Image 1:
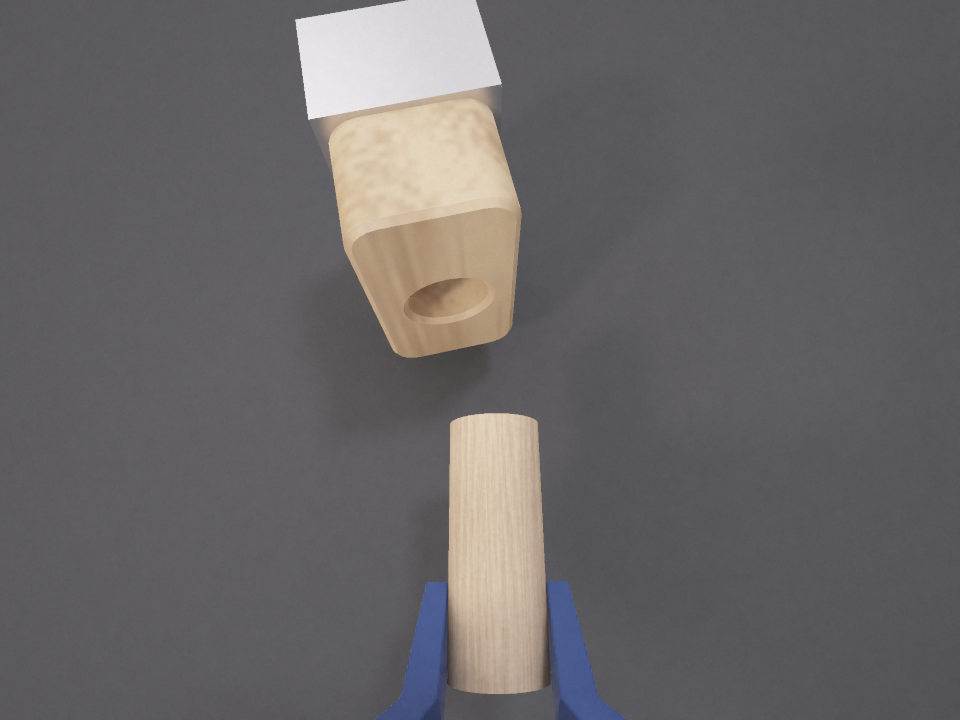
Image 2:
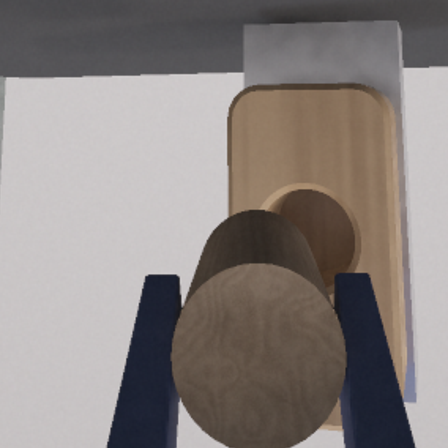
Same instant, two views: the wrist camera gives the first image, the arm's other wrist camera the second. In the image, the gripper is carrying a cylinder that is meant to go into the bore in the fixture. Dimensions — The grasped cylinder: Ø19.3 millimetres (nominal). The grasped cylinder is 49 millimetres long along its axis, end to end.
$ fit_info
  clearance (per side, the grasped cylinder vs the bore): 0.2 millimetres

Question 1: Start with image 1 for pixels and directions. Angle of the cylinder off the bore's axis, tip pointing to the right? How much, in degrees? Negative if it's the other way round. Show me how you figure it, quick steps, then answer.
Tip at (493, 424)
30 mm back along its center line: (496, 571)
If it were straight, that would be at (527, 568)
The difference has a component of 30.6 px to the left
At about 5.0 px/mm, that's 30.6 / 5.0 = 6.1 mm
Its tail end leans asin(6.1 / 30) = 12° that way, so its tip points to the right
So: 12
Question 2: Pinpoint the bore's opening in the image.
(449, 302)
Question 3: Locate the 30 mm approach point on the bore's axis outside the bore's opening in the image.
(475, 421)
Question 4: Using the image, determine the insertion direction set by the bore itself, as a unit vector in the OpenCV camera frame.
[-0.21, -0.91, 0.35]
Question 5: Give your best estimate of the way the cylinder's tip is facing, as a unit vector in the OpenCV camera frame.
[-0.01, -0.93, 0.36]
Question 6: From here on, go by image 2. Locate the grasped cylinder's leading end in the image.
(256, 269)
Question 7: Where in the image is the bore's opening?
(305, 240)
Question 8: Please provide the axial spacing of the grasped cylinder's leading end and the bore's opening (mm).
31.7
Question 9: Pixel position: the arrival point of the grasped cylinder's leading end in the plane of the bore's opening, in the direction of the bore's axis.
(287, 241)
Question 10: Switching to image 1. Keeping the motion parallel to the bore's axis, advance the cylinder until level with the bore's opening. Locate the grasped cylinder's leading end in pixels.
(464, 299)
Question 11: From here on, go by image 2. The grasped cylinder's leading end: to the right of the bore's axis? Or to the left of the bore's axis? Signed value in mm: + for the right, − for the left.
-3.7
